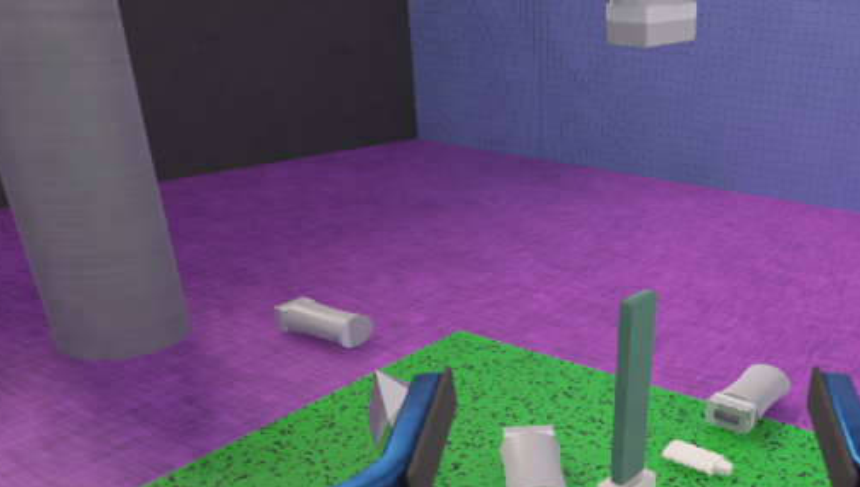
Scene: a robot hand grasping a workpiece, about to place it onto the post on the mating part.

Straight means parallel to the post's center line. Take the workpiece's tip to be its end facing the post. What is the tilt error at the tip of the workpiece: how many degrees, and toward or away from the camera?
3° away from the camera

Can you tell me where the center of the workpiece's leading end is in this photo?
[651, 41]

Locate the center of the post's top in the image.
[639, 294]

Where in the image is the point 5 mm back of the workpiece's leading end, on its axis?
[652, 18]

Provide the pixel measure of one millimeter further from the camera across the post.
1.2

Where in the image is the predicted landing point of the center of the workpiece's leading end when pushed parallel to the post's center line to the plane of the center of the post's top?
[635, 296]
